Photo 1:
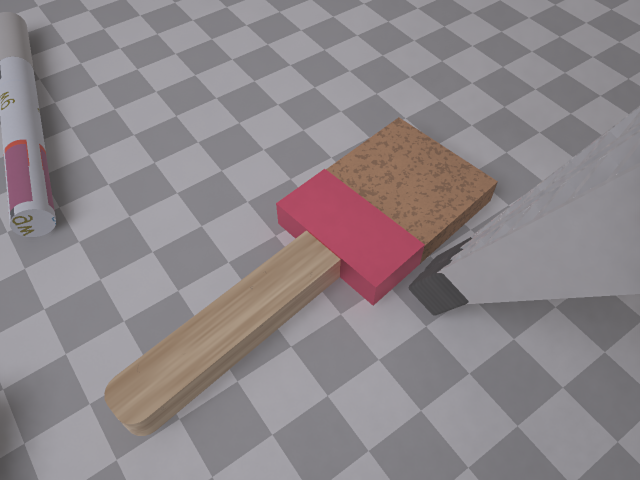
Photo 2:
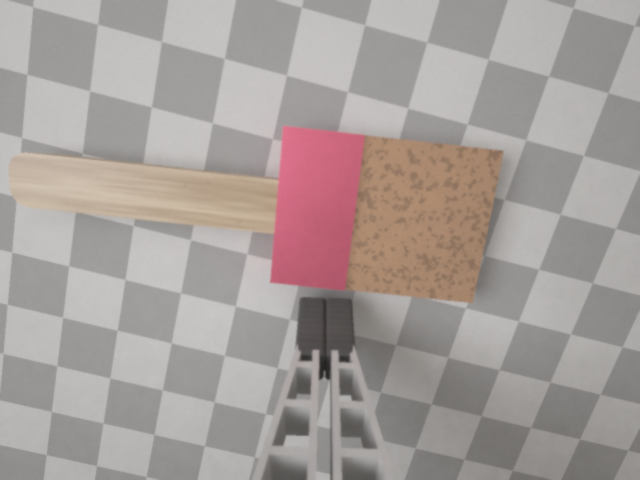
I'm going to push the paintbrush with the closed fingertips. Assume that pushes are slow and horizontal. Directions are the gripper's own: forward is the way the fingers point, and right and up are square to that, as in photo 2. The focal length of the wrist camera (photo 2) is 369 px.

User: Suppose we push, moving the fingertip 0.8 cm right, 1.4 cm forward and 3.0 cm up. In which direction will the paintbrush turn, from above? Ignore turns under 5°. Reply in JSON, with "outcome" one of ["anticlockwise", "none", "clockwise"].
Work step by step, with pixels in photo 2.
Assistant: The push goes from (325, 310) to (351, 223).
In photo 2, it goes mostly up.
The center of mass is at (299, 207).
The push's line passes right of the center of mass.
Pushing up, right of the center of mass, turns it counterclockwise.
Answer: {"outcome": "anticlockwise"}

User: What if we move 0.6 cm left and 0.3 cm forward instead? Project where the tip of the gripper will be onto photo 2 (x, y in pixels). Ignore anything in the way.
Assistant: (310, 303)

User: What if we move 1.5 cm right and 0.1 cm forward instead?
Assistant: (366, 308)
